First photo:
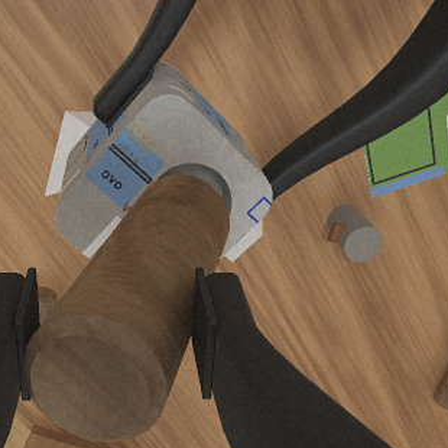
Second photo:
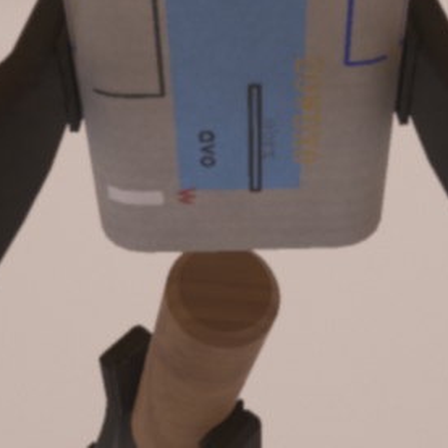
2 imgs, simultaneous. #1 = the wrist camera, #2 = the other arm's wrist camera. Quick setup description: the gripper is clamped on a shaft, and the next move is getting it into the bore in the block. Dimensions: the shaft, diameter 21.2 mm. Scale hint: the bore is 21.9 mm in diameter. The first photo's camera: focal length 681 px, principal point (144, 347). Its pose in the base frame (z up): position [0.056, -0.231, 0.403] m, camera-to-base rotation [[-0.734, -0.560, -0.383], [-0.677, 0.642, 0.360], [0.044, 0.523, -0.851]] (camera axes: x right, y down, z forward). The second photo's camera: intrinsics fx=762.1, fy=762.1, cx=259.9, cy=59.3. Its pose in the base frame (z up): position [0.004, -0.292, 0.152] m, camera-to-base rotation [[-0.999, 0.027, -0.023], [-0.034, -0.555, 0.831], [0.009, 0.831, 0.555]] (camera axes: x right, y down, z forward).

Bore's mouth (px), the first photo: (189, 205)
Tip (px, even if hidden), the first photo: (183, 219)
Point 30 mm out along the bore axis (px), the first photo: (202, 251)
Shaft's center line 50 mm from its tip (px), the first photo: (121, 329)
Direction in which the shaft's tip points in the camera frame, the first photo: [0.24, -0.50, 0.83]
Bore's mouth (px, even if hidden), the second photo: (266, 166)
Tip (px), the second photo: (225, 286)
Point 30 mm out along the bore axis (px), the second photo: (265, 289)
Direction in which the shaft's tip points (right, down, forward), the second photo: [0.21, -0.70, -0.68]
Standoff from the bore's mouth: 26.6 mm
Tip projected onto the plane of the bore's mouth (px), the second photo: (221, 174)
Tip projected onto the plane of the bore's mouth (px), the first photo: (173, 181)

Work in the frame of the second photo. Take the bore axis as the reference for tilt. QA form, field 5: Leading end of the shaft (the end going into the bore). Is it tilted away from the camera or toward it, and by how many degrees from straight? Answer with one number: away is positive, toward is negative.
-11°

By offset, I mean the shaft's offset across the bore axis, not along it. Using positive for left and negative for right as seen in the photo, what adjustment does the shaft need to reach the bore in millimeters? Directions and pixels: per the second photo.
-7.3 mm

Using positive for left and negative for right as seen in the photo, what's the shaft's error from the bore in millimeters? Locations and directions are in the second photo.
+7.3 mm

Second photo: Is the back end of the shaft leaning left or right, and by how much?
Left, 12°

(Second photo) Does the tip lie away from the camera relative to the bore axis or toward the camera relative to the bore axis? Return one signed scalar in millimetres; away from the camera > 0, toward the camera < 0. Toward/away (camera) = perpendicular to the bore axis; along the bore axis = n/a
-1.7

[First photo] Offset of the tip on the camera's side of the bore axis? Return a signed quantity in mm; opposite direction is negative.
7.1
